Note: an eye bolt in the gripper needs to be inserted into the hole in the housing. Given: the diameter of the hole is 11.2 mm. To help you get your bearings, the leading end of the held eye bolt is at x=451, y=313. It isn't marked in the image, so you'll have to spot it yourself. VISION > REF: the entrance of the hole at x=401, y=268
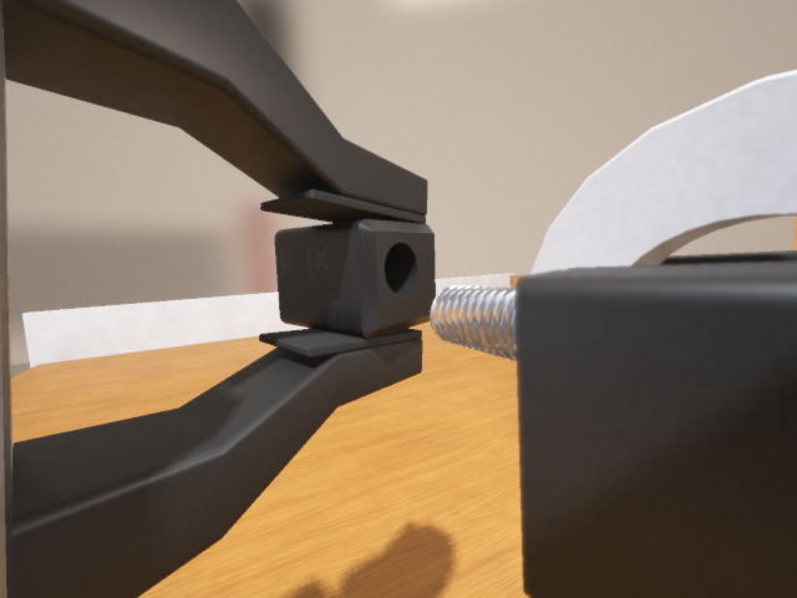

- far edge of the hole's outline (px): x=417, y=270
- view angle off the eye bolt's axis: 40°
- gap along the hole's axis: 0.0166 m
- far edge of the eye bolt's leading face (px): x=472, y=314
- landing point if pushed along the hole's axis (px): x=380, y=306
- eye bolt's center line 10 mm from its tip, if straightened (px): x=508, y=319

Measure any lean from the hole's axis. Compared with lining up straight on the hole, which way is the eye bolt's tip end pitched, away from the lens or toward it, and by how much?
Away from the lens, 20°

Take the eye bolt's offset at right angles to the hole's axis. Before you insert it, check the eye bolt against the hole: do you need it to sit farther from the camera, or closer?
Farther
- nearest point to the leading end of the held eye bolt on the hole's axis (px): x=471, y=268
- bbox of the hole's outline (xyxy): [384, 242, 417, 294]
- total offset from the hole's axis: 0.0102 m
